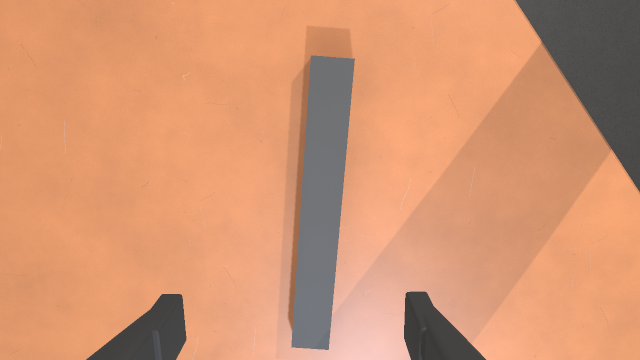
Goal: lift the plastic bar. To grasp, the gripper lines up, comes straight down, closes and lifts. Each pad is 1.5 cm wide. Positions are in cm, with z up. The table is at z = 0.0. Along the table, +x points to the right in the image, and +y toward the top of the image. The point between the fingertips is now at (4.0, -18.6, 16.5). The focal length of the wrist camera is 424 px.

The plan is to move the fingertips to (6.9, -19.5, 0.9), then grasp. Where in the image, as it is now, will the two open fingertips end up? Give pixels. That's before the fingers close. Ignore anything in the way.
(296, 209) and (402, 208)

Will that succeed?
Yes.

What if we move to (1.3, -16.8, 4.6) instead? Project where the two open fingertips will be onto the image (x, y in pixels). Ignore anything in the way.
(200, 183) and (323, 181)

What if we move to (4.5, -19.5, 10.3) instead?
(237, 264) and (390, 262)

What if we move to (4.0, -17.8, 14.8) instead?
(197, 272) and (396, 270)

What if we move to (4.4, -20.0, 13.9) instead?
(217, 313) and (399, 311)

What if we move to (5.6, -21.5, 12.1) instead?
(255, 322) and (418, 320)

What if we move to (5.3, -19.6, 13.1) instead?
(243, 295) and (419, 294)

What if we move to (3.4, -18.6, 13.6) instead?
(193, 278) and (376, 277)
